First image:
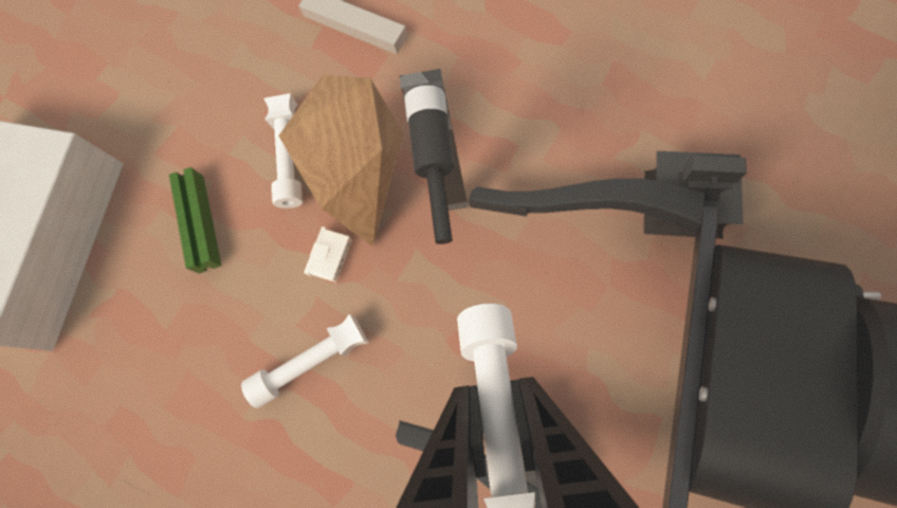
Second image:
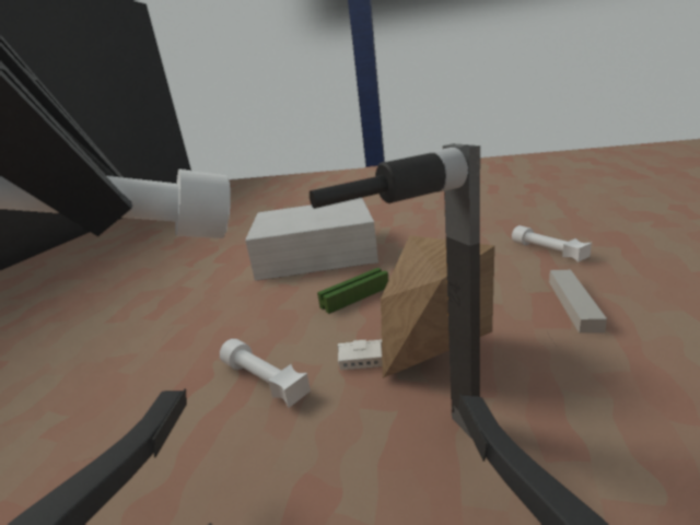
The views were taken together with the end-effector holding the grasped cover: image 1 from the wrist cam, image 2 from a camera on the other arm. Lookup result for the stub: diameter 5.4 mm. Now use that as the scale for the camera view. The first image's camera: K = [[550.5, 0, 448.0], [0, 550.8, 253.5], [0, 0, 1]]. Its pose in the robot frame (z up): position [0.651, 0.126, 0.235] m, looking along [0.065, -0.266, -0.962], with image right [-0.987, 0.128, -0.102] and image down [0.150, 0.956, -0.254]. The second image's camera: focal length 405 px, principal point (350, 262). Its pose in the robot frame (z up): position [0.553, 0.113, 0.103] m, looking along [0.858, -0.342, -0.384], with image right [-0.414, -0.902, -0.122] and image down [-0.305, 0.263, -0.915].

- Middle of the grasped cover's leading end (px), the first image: (484, 316)
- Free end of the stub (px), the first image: (443, 241)
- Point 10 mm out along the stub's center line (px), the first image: (448, 273)
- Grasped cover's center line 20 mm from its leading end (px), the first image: (493, 384)
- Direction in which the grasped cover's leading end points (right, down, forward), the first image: [-0.09, -0.83, 0.55]
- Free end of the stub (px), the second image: (312, 199)
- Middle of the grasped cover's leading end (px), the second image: (224, 207)
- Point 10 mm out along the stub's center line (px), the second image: (278, 207)
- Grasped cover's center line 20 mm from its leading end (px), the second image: (130, 198)
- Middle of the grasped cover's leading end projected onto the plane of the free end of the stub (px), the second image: (320, 186)
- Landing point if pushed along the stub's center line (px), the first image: (471, 232)

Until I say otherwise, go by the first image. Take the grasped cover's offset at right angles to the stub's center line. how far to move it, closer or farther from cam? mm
farther, 5.5 mm

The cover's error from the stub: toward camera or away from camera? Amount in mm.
Toward camera, 5.5 mm.

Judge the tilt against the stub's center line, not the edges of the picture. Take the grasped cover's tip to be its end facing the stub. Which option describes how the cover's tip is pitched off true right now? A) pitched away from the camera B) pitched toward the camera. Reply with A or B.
A

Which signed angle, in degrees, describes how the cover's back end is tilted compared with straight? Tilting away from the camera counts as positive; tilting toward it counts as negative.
-18.1°

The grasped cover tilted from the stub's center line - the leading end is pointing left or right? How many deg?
0.8° right

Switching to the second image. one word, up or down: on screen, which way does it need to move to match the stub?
down

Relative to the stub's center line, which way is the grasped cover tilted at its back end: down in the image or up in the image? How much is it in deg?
17.7° up
